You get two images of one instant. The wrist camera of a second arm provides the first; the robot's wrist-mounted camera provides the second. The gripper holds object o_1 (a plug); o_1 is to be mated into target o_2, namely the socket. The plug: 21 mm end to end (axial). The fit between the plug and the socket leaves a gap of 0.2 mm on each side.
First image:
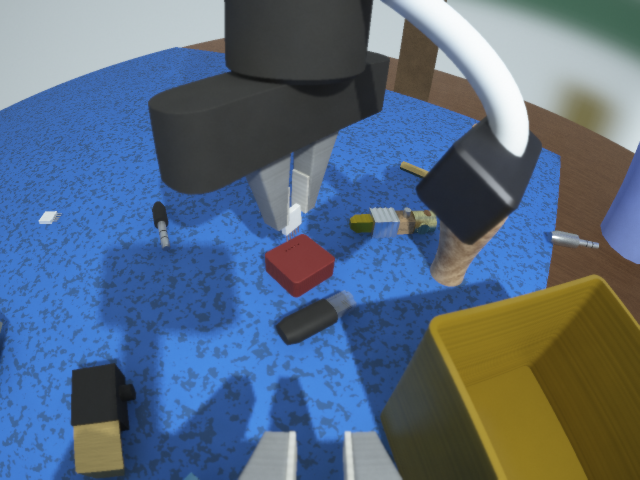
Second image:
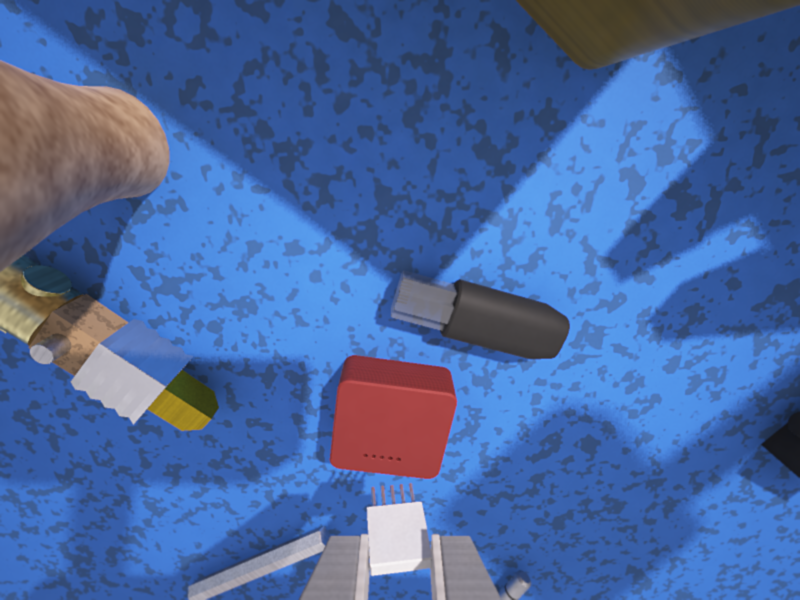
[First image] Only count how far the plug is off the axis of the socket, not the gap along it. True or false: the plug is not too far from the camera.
True

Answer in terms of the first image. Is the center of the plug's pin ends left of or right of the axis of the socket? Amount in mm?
0.4 mm right

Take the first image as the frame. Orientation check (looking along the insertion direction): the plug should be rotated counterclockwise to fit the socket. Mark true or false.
False

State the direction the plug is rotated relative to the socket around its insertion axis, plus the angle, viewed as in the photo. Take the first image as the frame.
counterclockwise, 9°

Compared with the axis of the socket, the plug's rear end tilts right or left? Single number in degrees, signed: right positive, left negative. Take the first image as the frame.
-5

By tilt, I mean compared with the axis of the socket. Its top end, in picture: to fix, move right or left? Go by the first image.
right

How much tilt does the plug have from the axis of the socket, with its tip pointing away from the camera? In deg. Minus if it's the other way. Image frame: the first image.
5

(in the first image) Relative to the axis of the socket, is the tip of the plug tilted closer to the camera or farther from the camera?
Farther
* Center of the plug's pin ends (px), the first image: [292, 236]
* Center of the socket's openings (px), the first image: [292, 247]
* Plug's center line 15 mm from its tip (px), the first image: [291, 218]
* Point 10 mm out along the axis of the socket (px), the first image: [292, 235]
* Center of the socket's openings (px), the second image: [381, 457]
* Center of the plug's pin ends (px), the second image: [391, 486]
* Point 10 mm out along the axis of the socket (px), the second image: [380, 484]
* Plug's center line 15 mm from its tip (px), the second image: [398, 539]
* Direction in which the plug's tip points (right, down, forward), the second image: [-0.12, -0.41, 0.91]
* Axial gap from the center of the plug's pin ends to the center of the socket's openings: 13.3 mm
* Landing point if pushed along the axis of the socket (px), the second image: [392, 449]
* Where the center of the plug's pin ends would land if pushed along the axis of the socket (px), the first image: [292, 252]
